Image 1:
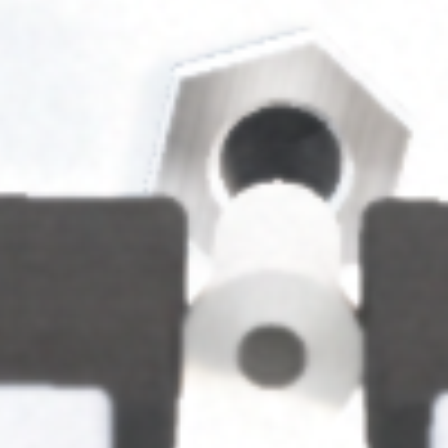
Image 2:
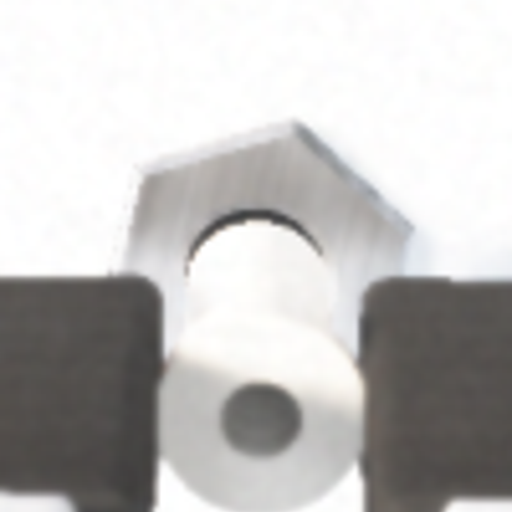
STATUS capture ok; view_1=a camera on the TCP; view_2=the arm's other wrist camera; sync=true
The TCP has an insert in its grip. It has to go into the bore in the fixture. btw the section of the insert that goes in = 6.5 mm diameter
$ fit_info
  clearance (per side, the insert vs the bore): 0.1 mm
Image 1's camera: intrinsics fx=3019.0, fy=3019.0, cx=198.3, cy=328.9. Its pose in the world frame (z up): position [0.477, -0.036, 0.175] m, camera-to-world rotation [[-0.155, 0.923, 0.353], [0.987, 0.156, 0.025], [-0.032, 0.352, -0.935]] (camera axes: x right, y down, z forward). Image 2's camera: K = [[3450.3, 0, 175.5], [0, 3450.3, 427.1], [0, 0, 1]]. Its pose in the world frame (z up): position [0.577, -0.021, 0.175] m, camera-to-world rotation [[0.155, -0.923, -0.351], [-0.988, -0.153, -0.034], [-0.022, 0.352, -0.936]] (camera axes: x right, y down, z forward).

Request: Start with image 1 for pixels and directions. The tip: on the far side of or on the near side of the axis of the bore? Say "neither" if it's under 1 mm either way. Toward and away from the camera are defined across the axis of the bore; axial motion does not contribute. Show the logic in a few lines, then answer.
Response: Image 1: tip at (277, 241), bore at (280, 168)
Image 2: tip at (257, 291), bore at (255, 280)
Let g be the gap along the axis, d the offset away from image 1's camera, and s the offset to the right in image 1
s ≈ -0.1 mm
In image 1 it looks 3.8 mm out along the axis: 0.3 g + 0.95 d = 3.8
In image 2 it looks 0.5 mm out along the axis: 0.31 g - 0.95 d - 0.02 s = 0.5
Solving: g = 7.0 mm, d = 1.8 mm
Answer: far side
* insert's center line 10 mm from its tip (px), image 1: (274, 307)
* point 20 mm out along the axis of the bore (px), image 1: (277, 294)
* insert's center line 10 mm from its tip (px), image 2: (259, 364)
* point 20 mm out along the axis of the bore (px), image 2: (254, 428)
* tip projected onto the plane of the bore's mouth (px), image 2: (257, 244)
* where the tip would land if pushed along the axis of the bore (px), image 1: (278, 199)
